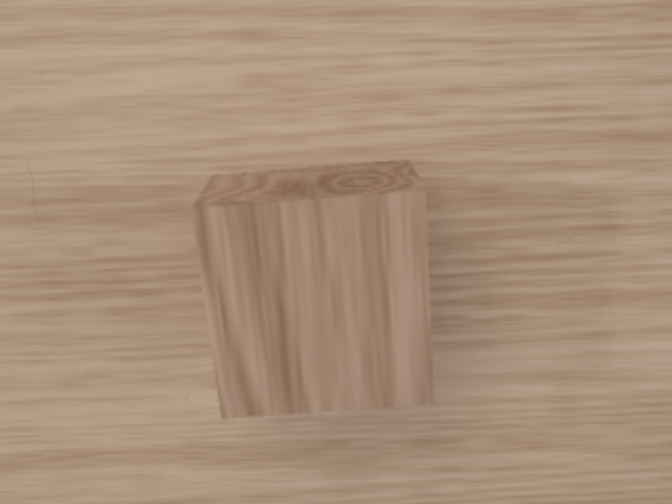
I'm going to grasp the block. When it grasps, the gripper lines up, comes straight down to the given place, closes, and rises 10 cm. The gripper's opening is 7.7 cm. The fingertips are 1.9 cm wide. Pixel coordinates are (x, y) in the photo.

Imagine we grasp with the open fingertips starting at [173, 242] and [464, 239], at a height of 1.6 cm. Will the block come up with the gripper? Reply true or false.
true
